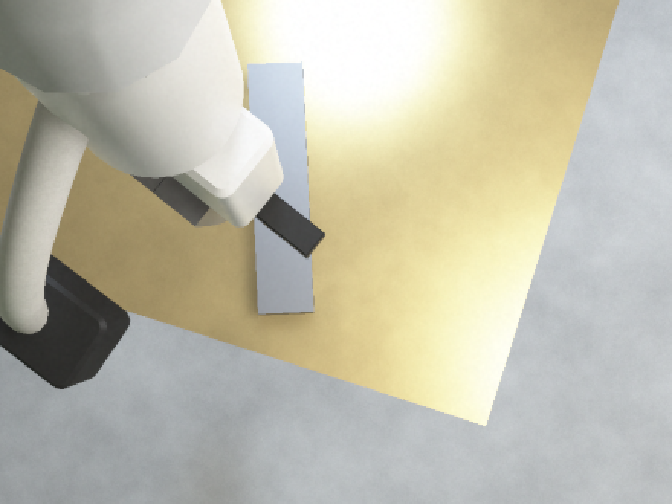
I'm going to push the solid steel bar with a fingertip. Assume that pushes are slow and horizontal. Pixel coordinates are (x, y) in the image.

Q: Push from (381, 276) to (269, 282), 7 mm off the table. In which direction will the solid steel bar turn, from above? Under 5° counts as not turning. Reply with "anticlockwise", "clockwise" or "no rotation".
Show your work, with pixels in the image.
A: In the image, it goes mostly left.
The center of mass is at (281, 189).
The push's line passes below the center of mass.
Pushing left, below the center of mass, turns it clockwise.
Answer: clockwise
